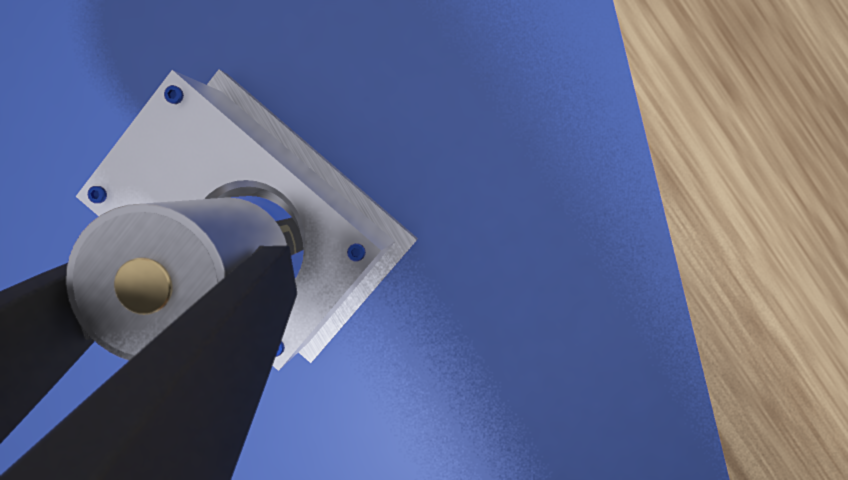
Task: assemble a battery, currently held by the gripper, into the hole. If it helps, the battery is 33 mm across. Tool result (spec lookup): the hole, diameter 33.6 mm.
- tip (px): [251, 249]
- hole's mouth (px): [247, 239]
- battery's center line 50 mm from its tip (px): [172, 276]
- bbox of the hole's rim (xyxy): [196, 186, 298, 291]
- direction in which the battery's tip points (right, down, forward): [0.03, -0.12, 0.99]
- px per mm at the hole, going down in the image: 3.1
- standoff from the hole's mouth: 4.0 mm
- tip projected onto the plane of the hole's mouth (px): [256, 247]
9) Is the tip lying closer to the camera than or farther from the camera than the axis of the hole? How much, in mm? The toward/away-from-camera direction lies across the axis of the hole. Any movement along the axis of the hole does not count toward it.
closer, 2.2 mm
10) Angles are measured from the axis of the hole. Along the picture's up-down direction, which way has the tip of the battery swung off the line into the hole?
Upward
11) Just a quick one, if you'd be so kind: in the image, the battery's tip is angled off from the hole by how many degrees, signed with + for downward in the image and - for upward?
-2°
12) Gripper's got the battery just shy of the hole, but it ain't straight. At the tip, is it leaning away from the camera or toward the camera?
Away
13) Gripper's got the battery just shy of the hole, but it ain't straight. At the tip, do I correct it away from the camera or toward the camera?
Toward
